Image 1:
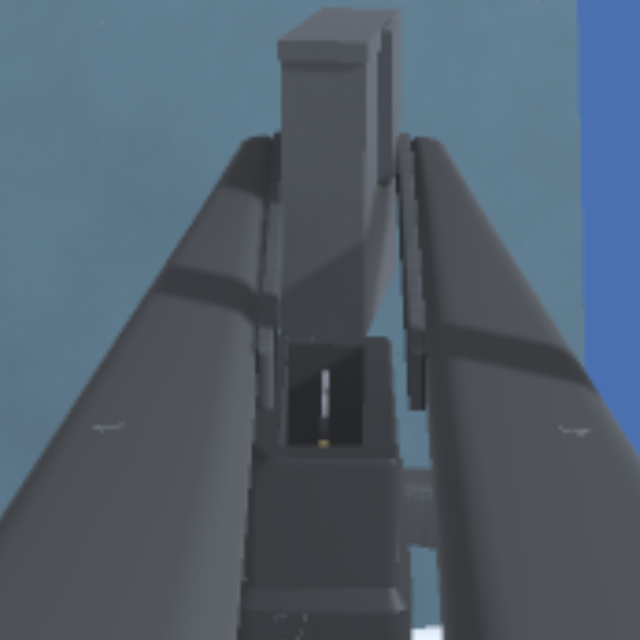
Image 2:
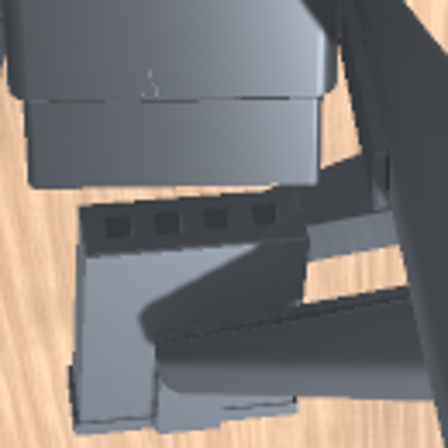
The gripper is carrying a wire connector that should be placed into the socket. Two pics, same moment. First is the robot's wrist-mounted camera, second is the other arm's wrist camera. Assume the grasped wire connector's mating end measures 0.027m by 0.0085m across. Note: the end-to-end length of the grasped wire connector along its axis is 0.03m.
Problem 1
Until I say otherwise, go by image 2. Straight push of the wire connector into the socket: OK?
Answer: Not yet. Swing the wire connector's tail end 4° right, pivoting on its leading end. Twist it 8° counterclockwise, as seen from its tail end. Move the wire connector 2.2 mm left and 1.7 mm farther from the camera. Then push it straight in.
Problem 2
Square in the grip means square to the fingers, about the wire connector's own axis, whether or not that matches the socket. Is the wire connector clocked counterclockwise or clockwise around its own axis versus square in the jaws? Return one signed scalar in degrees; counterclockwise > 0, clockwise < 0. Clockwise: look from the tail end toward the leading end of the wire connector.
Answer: -8
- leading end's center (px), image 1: (341, 302)
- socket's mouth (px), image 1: (324, 391)
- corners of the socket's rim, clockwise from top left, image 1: (287, 344), (364, 345), (367, 446), (278, 445)
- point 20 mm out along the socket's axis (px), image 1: (326, 208)
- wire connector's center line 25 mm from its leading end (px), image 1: (343, 67)
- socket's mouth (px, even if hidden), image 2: (173, 142)
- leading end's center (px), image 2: (193, 220)
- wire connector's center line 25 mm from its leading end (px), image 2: (182, 369)
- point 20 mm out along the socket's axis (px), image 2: (176, 268)
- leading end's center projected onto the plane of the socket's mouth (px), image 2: (192, 152)
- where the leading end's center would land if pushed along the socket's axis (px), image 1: (340, 400)
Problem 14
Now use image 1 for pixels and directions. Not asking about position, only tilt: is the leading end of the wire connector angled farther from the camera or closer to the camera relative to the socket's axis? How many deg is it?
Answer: closer, 4°
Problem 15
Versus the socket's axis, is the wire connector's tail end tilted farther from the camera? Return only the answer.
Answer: yes
